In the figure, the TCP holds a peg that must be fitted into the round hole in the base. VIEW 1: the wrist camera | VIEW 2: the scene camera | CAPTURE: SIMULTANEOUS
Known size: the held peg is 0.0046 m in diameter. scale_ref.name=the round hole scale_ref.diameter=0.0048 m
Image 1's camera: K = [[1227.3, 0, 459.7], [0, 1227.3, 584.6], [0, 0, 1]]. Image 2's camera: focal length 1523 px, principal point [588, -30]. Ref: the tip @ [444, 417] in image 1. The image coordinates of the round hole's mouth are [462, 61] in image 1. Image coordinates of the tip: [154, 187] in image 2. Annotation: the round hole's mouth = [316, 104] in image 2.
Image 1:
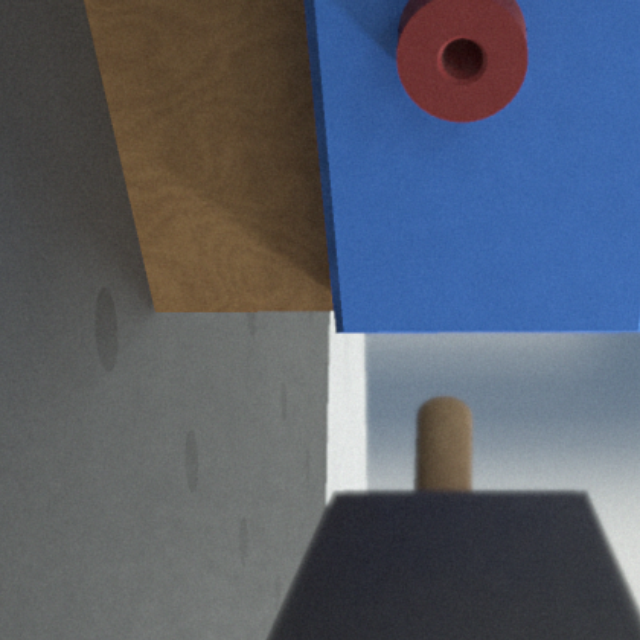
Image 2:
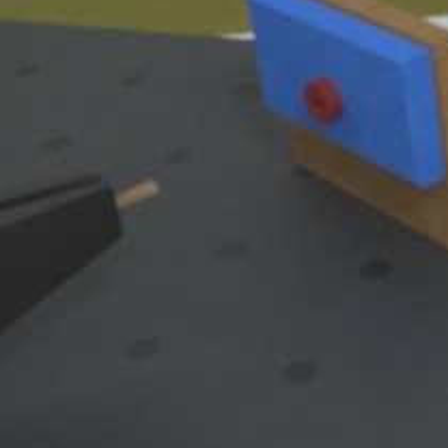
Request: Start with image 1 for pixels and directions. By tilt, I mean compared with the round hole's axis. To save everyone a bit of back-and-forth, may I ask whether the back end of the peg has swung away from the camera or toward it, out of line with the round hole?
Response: Toward
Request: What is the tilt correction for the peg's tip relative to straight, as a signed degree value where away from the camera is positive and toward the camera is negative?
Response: -2°
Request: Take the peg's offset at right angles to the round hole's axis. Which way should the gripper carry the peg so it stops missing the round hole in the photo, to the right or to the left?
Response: It should carry it to the right.
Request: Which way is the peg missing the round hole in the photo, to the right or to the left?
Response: It's missing it to the left.
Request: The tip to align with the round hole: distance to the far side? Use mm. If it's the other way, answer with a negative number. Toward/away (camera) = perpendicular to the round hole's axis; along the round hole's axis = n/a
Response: 0
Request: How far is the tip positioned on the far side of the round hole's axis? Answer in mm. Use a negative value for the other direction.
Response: 0
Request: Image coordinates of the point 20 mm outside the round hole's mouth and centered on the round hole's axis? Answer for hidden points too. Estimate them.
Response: [463, 153]
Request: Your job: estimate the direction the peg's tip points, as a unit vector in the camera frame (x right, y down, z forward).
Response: [0.00, -0.73, 0.68]
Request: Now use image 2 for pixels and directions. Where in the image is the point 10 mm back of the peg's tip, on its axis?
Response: [123, 200]
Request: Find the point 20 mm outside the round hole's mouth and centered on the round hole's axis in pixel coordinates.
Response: [265, 128]
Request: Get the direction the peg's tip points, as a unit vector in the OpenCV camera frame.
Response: [0.73, -0.32, 0.60]
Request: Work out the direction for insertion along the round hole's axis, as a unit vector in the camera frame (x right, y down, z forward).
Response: [0.71, -0.33, 0.63]
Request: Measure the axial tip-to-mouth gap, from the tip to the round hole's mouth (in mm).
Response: 60
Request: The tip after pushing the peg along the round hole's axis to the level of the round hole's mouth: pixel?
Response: [318, 110]
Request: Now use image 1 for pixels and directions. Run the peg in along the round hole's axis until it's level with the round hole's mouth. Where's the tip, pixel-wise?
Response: [445, 65]
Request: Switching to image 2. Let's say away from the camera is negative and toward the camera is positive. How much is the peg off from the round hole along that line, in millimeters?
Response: -1 mm
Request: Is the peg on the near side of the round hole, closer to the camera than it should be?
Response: No
